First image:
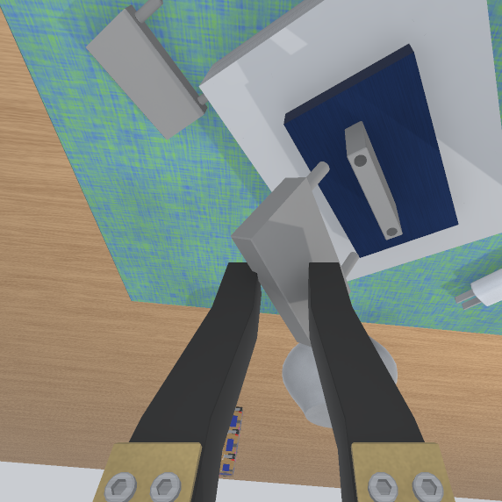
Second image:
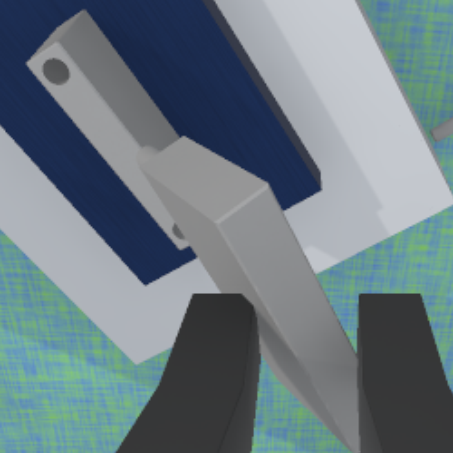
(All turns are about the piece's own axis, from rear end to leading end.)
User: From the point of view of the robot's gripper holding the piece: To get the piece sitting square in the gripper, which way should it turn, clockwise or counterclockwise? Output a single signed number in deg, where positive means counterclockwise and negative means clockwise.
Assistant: -25

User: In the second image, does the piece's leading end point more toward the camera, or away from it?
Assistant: away

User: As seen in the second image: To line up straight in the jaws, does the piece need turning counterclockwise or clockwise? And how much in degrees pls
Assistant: clockwise, 25°

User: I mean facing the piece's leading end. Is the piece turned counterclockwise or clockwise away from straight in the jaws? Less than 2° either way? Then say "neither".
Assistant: clockwise

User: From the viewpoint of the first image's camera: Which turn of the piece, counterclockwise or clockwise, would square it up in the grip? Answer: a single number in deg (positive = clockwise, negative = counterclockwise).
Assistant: +25

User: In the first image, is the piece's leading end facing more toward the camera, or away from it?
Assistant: away
